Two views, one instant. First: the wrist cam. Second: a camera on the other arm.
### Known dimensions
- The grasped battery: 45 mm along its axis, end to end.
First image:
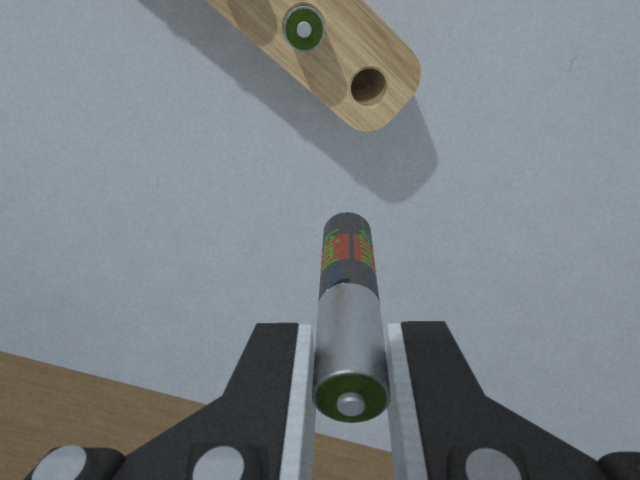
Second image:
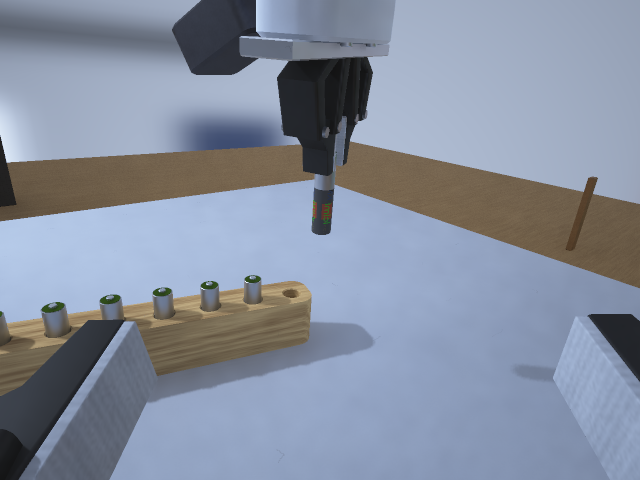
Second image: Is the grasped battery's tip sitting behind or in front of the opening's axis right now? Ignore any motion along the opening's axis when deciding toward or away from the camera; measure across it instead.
in front
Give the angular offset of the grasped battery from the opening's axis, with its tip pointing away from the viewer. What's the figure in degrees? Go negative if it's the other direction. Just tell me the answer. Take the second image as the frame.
5
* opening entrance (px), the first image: (369, 88)
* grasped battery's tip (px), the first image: (347, 232)
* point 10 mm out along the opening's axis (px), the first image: (374, 93)
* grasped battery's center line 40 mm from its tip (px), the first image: (350, 376)
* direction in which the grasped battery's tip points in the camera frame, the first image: [0.04, -0.52, 0.85]
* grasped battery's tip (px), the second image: (321, 231)
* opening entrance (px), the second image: (291, 292)
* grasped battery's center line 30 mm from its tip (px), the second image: (324, 178)
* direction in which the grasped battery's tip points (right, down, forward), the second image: [-0.06, 0.89, 0.46]
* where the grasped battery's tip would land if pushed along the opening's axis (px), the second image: (315, 310)
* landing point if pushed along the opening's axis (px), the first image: (332, 160)
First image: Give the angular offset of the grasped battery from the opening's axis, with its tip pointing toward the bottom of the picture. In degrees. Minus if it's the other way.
-2
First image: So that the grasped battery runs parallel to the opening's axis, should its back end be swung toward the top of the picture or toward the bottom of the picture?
up
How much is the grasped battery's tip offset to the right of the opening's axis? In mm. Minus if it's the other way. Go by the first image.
-11
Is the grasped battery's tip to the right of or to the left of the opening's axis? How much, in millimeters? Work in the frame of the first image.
left, 11 mm
